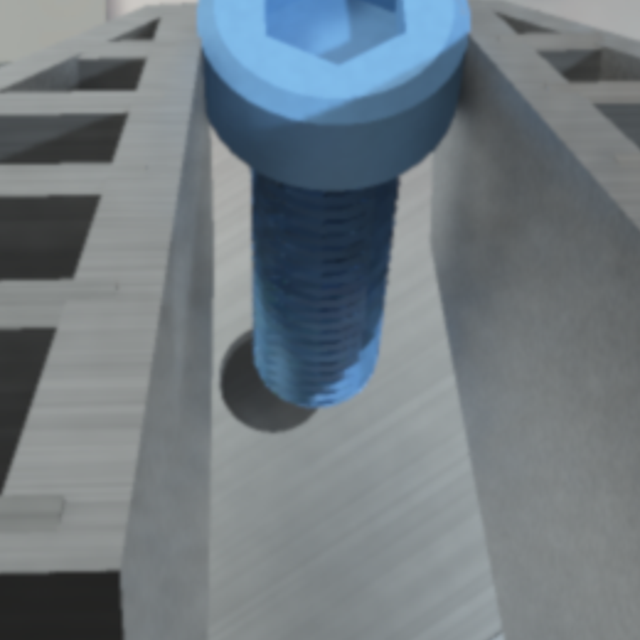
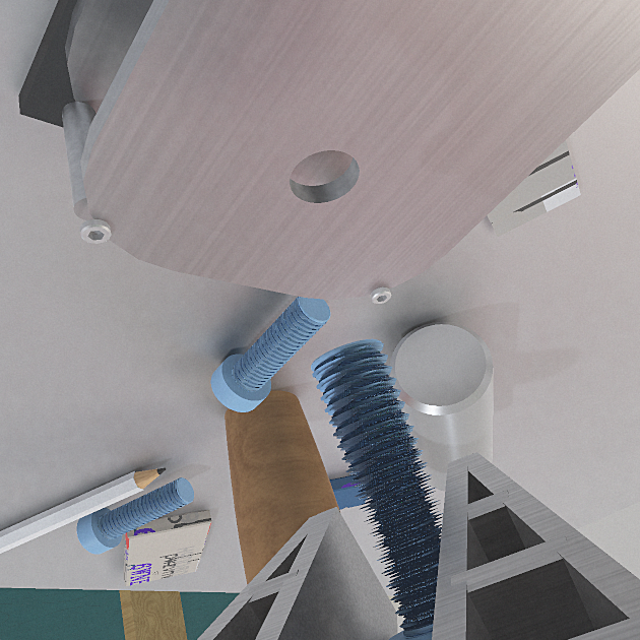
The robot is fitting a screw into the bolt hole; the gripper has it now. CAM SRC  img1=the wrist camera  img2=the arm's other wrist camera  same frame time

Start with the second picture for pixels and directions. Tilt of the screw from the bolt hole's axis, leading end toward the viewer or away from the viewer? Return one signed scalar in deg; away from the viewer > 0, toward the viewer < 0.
-15
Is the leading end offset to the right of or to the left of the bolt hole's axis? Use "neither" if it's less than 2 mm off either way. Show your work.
Leading end at [346, 353], bolt hole at [324, 177]
Gap along the axis ≈ 32.5 mm
Pushed straight in, it lands at [288, 170]
Its miss has a component of 32.7 px to the left
Scale that way ≈ 6.66 px/mm
Offset = 32.7 / 6.66 = 4.9 mm
=> left
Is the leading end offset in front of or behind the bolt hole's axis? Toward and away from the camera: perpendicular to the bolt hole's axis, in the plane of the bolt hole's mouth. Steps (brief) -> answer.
Leading end at [346, 353], bolt hole at [324, 177]
Gap along the axis ≈ 32.5 mm
Pushed straight in, it lands at [288, 170]
Its miss has a component of 17.6 px toward the viewer
Scale that way ≈ 4.75 px/mm
Offset = 17.6 / 4.75 = 3.7 mm
=> in front
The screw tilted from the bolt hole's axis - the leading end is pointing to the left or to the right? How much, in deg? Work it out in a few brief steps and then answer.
Leading end at [346, 353]
30 mm back along its center line: [428, 583]
If it were straight, that would be at [418, 583]
The difference has a component of 8.1 px to the right
At about 8.81 px/mm, that's 8.1 / 8.81 = 0.9 mm
Its rear end leans asin(0.9 / 30) = 2° that way, so its leading end points to the left
=> 2 degrees left
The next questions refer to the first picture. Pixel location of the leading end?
[315, 353]
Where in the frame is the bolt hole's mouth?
[273, 377]
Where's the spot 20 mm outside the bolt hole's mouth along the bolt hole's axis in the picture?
[268, 332]
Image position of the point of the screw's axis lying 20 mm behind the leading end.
[322, 215]
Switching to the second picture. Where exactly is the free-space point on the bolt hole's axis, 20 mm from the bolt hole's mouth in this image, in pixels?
[360, 280]
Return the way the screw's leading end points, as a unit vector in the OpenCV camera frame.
[-0.35, -0.92, 0.20]
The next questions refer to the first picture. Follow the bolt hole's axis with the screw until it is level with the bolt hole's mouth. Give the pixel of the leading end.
[313, 424]
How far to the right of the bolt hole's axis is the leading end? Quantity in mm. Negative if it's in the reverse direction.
4.0
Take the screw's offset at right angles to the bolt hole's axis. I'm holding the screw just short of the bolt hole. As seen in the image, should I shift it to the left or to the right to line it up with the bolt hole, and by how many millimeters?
To the left, 4.0 mm
